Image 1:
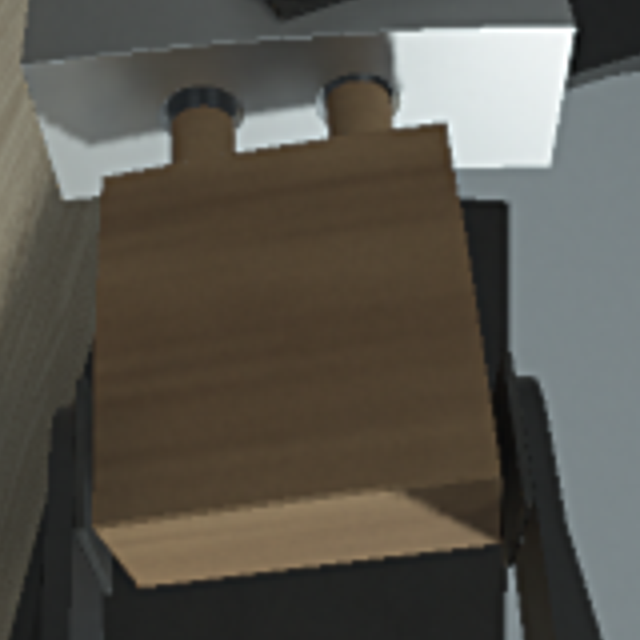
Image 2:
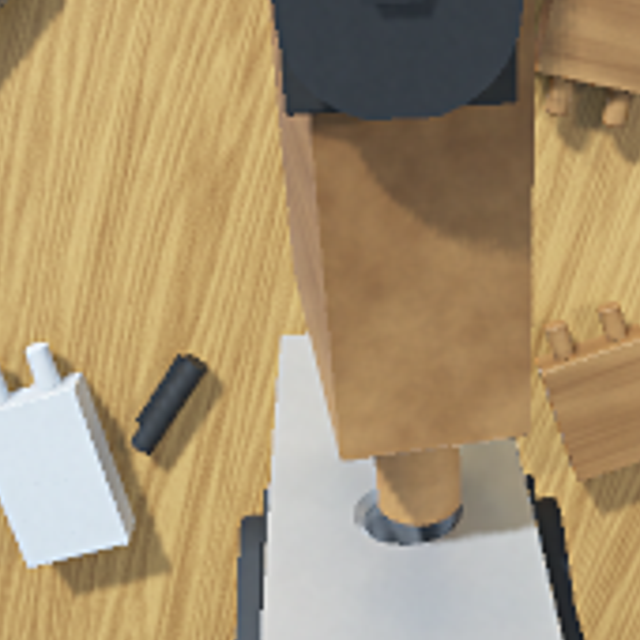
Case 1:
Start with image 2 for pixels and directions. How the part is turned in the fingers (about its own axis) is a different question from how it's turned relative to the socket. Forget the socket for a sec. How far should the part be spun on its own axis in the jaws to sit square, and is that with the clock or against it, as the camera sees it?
8 degrees with the clock
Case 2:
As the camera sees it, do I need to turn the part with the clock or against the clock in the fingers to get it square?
with
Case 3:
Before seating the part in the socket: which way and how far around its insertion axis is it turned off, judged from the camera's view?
counterclockwise 7°
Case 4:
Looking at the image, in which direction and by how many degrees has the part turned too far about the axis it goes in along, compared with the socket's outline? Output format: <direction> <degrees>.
counterclockwise 7
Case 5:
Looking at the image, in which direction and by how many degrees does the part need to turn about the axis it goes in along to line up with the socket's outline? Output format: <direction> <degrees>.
clockwise 7
